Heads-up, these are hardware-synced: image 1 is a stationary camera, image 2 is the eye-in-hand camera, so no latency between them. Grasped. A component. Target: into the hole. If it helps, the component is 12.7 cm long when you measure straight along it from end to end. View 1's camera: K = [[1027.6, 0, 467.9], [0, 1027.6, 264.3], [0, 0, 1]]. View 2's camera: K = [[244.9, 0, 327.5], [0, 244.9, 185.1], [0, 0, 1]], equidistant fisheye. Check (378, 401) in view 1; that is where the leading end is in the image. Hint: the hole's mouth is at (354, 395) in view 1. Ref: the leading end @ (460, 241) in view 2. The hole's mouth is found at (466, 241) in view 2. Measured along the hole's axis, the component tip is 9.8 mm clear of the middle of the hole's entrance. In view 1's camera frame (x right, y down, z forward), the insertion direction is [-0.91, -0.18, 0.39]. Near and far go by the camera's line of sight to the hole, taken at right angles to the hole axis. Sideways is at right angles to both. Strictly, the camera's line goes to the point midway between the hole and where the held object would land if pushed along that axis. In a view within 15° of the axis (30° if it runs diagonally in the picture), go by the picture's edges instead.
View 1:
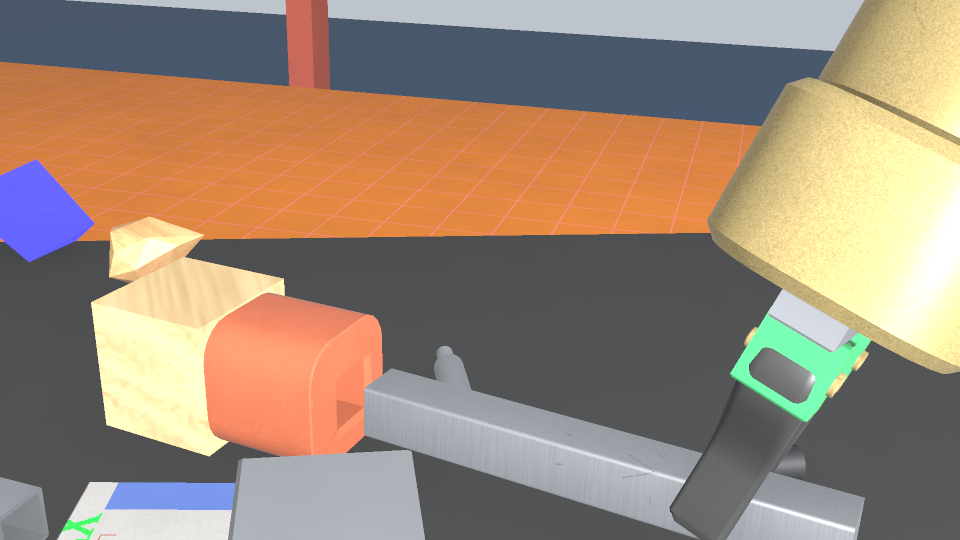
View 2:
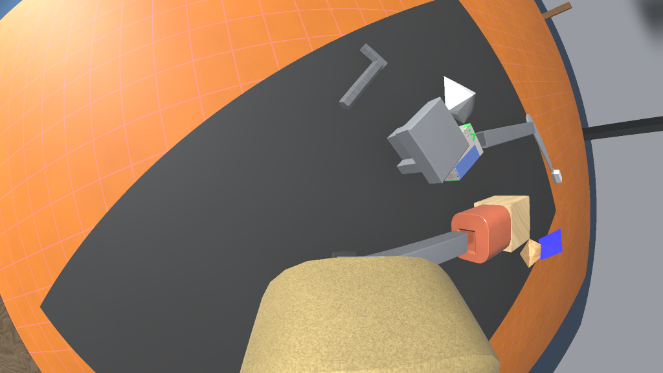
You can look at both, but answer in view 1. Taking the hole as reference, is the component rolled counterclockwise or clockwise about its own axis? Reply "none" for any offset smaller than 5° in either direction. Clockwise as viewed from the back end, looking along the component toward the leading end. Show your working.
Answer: Across its leading end, its midline runs from (378, 377) to (378, 425)
Matched to the hole, that would run from (378, 377) to (379, 425)
So it's rolled about 1° clockwise
Answer: none
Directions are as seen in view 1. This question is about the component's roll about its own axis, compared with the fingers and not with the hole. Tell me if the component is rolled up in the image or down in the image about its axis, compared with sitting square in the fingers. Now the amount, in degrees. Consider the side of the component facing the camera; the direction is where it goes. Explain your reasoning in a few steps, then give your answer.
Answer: Across its leading end, its midline runs from (378, 377) to (378, 425)
Square in the fingers, that would run from (383, 375) to (374, 427)
So it's rolled about 17° down in the image
Answer: Down, 17°
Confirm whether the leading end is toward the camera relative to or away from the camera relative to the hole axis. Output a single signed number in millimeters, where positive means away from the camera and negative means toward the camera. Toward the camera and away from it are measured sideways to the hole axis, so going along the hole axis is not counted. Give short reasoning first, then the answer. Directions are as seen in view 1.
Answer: View 1: leading end at (378, 401), hole at (354, 395)
View 2: leading end at (460, 241), hole at (466, 241)
Let g be the gap along the axis, d the offset away from view 1's camera, and s the offset downward in view 1
s ≈ -0.2 mm
In view 1 it looks 6.9 mm out along the axis: 0.89 g + 0.46 d = 6.9
In view 2 it looks -1.8 mm across the axis (down is positive): 0.5 d - 0.87 s = -1.8
Solving: g = 9.8 mm, d = -3.9 mm
Answer: -3.9
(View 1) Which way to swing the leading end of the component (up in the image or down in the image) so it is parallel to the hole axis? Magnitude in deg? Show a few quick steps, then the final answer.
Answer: Leading end at (378, 401)
50 mm back along its center line: (543, 449)
If it were straight, that would be at (546, 445)
The difference has a component of 4.9 px down in the image
At about 3.91 px/mm, that's 4.9 / 3.91 = 1.3 mm
Its back end leans asin(1.3 / 50) = 1° that way, so its leading end points up in the image
Answer: Down, 1°
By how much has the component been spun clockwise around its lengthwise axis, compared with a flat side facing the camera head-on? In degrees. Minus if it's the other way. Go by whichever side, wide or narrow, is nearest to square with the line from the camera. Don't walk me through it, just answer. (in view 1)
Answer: -32
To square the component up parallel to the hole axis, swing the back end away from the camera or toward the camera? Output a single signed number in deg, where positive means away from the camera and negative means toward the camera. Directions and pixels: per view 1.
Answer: +2
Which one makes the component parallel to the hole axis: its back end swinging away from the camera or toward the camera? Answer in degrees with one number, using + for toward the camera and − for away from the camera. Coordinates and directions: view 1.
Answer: -2
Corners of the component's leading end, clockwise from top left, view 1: (363, 388), (393, 367), (392, 414), (364, 437)
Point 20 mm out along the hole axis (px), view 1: (416, 412)
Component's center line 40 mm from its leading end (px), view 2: (421, 255)
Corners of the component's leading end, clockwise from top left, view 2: (453, 230), (468, 233), (467, 252), (453, 248)
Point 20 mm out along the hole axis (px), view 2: (449, 248)
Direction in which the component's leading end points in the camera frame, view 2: [0.94, -0.10, 0.32]
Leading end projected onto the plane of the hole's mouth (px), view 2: (468, 237)
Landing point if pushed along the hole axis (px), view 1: (348, 393)
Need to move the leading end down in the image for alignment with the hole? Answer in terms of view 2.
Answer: Yes
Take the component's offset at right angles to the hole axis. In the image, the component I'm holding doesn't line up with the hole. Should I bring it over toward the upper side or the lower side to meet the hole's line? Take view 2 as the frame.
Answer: lower
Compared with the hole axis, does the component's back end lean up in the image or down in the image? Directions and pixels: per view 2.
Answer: Up
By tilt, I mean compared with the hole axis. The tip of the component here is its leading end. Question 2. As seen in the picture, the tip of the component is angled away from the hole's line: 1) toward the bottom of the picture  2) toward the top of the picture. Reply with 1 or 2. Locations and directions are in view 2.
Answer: 1
